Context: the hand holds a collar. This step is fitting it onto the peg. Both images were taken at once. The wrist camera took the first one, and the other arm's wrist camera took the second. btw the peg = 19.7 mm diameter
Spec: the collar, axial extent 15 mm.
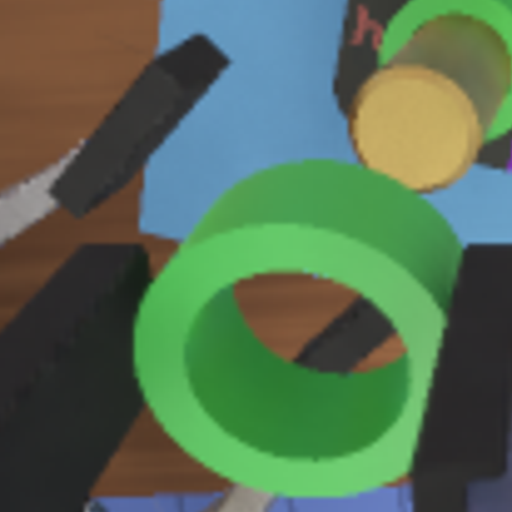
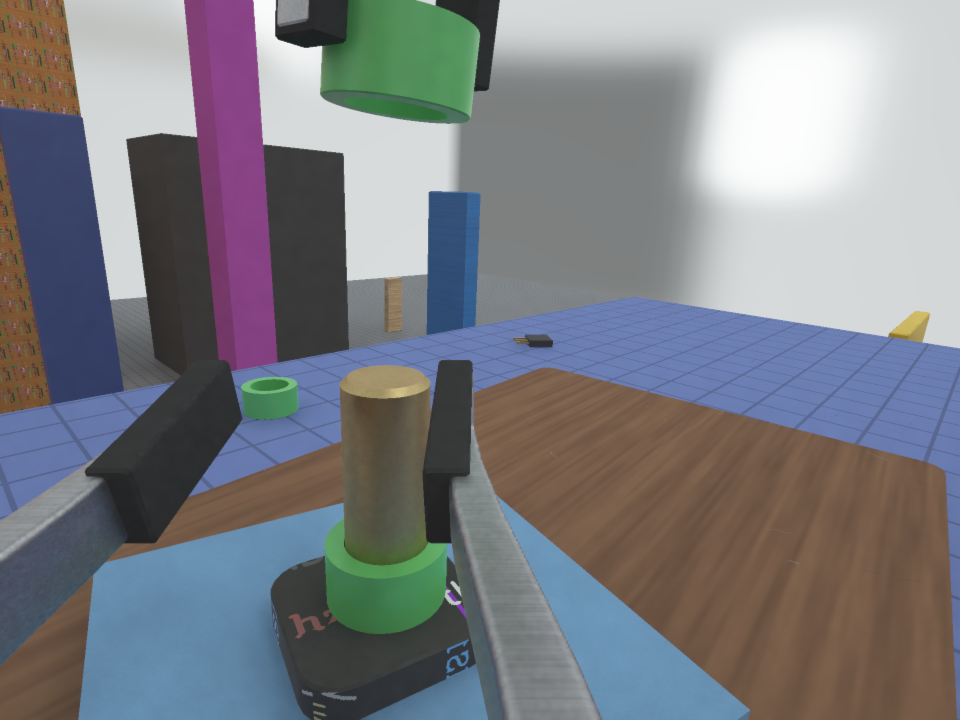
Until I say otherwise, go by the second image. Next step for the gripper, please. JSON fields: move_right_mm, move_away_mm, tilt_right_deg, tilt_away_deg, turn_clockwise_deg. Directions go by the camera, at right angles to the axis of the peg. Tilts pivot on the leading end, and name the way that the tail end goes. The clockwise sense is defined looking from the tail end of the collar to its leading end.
{"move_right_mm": -2.5, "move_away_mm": -1.9, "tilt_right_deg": -5, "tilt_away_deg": 1, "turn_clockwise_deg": 0}
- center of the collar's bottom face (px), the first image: (332, 290)
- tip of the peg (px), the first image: (411, 134)
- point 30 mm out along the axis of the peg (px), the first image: (361, 206)
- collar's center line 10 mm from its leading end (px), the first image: (310, 341)
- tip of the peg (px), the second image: (385, 376)
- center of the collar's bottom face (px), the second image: (397, 109)
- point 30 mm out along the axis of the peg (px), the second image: (384, 235)
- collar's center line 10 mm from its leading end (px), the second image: (401, 52)
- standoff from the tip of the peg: 54.1 mm
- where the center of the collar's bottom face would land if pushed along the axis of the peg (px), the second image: (397, 373)
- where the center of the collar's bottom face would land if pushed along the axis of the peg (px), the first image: (433, 135)

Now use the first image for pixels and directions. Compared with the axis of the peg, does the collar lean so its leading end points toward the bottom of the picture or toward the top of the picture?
up

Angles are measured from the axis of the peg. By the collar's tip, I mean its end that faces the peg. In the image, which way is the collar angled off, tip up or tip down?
Tip up
